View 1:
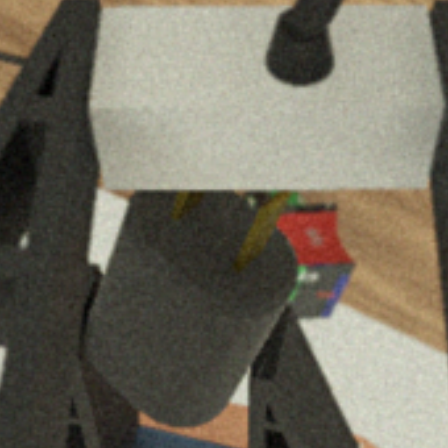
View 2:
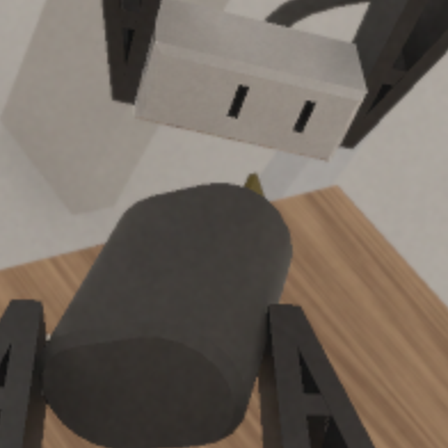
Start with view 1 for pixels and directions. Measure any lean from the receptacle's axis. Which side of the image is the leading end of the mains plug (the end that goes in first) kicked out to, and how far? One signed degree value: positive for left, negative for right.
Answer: -17°

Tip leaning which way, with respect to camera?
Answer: Away from the camera.

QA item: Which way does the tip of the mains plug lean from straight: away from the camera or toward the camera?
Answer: The tip leans 5° away from the camera.

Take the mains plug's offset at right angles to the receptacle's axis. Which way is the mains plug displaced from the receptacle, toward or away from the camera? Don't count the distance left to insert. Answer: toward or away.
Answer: away

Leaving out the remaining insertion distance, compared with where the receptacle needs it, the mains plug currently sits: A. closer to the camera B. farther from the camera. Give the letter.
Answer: B

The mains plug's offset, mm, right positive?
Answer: -7.0 mm

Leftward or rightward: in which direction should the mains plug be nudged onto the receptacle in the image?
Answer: Rightward

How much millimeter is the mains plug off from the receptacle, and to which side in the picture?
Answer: 7.0 mm to the left
